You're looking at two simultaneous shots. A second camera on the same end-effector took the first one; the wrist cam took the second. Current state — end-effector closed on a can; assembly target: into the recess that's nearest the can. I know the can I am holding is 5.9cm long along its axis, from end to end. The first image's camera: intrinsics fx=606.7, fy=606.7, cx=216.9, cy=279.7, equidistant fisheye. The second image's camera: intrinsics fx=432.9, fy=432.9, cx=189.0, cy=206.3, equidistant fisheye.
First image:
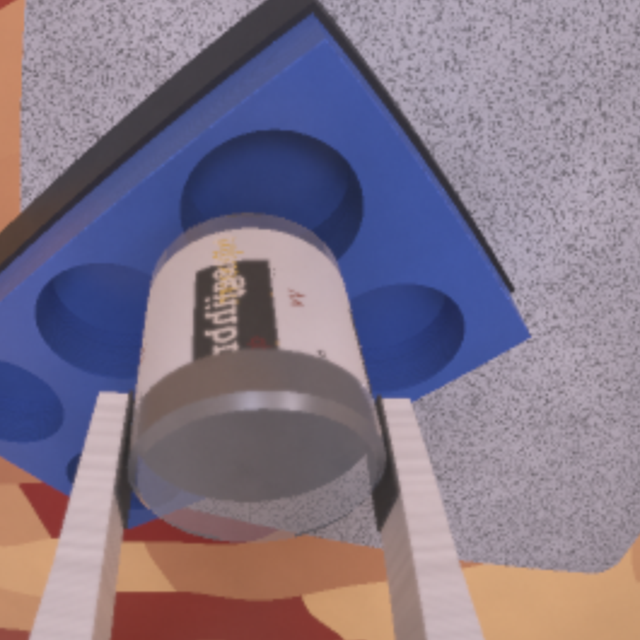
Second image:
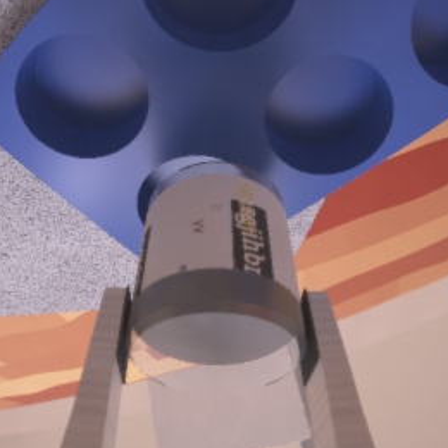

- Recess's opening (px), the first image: (272, 213)
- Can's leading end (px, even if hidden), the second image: (216, 214)
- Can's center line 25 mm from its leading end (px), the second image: (216, 266)
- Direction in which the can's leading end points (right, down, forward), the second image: [0.05, -0.65, 0.76]
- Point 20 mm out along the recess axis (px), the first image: (276, 258)
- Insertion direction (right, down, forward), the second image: [0.02, -0.63, 0.78]
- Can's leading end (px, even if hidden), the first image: (246, 291)
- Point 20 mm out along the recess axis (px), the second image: (196, 241)
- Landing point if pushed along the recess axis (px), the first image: (245, 249)
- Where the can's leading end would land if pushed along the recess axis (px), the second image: (215, 184)
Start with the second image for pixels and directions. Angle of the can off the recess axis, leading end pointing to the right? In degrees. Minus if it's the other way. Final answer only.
1
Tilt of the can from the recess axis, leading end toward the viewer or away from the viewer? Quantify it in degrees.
2 deg toward
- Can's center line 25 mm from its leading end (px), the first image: (250, 360)
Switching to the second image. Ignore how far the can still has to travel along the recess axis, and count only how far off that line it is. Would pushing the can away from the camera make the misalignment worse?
No
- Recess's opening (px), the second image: (197, 207)
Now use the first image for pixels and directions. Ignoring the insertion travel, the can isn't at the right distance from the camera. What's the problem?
It's too far from the camera.
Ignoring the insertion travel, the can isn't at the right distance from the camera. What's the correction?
Bring it closer to the camera.
